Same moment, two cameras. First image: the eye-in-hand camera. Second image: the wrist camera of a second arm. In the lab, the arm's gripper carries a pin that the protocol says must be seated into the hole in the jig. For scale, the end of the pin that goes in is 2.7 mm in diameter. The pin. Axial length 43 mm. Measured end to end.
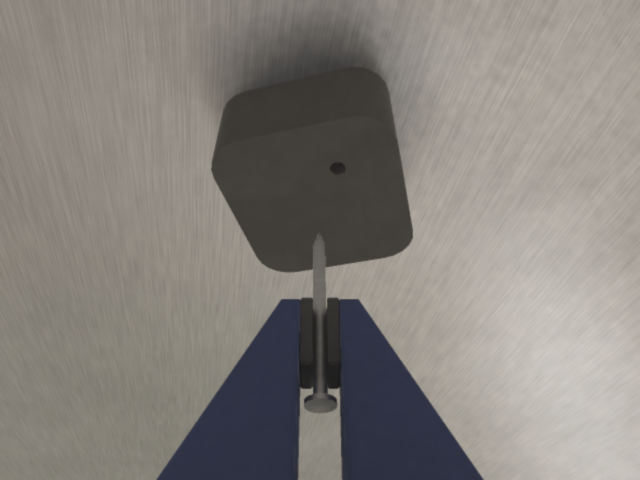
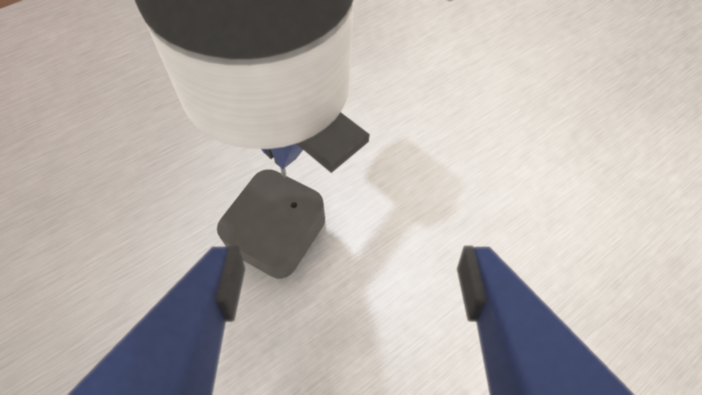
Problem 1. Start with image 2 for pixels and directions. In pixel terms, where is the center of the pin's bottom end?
(284, 177)
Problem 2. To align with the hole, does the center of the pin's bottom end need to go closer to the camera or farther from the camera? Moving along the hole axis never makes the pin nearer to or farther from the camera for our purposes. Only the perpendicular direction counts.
closer
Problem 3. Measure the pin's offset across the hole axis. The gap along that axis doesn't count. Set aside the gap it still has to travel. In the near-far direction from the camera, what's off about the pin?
It's too far from the camera.
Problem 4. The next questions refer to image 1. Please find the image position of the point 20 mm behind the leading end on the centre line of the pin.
(319, 302)
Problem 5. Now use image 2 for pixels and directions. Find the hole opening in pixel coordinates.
(293, 204)
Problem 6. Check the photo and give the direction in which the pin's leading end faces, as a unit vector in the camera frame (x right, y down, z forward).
[-0.02, 0.48, 0.88]
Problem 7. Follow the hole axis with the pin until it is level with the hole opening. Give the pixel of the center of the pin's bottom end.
(290, 198)
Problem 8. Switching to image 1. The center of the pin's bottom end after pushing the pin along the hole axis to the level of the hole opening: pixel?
(319, 164)
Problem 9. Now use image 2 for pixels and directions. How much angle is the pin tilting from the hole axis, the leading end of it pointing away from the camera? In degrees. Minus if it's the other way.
0
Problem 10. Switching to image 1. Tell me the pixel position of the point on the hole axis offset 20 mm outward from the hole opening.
(339, 222)
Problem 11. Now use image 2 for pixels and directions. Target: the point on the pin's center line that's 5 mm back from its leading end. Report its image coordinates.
(283, 173)
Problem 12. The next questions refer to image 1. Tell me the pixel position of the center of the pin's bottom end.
(319, 232)
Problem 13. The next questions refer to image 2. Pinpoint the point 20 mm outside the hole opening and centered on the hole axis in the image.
(289, 189)
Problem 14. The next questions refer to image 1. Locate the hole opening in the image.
(337, 168)
